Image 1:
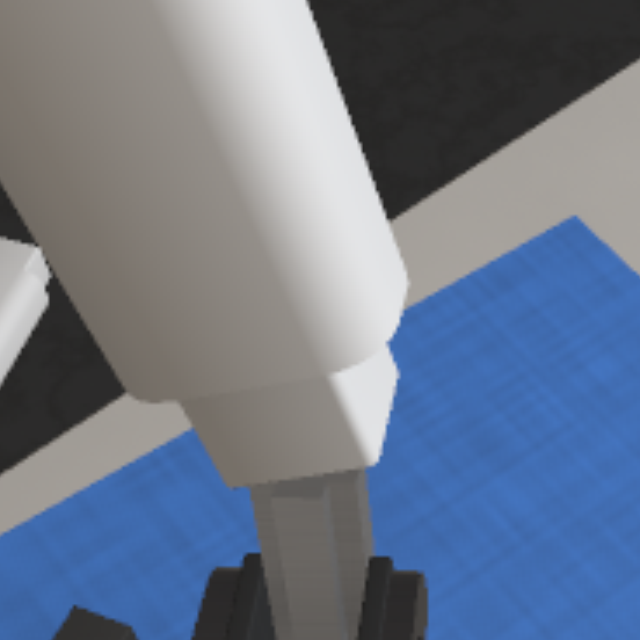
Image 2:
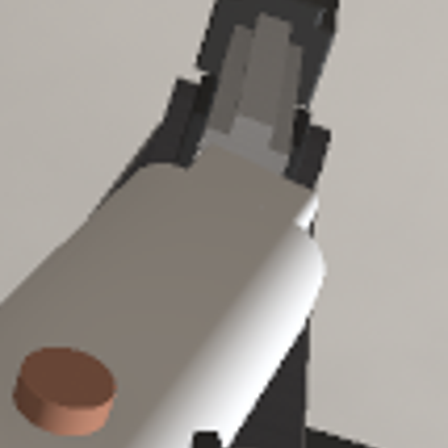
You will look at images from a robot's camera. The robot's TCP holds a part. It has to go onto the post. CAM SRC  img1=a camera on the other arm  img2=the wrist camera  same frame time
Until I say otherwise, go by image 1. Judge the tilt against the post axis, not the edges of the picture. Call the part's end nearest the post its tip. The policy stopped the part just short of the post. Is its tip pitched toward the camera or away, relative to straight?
Its tip is pitched away from the camera.
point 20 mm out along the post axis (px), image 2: (229, 223)
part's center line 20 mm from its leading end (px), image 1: (226, 241)
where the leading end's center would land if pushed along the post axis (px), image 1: (324, 491)
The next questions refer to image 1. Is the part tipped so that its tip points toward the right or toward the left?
Its tip points toward the right.
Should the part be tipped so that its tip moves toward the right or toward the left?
Its tip should move toward the left.
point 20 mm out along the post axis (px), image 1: (280, 281)
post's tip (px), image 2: (242, 159)
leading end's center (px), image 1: (315, 428)
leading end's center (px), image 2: (247, 218)
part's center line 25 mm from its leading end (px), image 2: (170, 312)
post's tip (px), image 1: (306, 467)
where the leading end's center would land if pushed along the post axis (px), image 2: (251, 195)
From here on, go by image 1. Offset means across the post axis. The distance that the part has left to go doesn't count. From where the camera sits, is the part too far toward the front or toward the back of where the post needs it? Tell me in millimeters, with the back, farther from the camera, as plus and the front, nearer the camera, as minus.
-4.6 mm
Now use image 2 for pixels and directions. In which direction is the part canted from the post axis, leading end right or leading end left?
right
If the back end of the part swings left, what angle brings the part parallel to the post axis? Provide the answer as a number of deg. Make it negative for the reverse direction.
-14.3
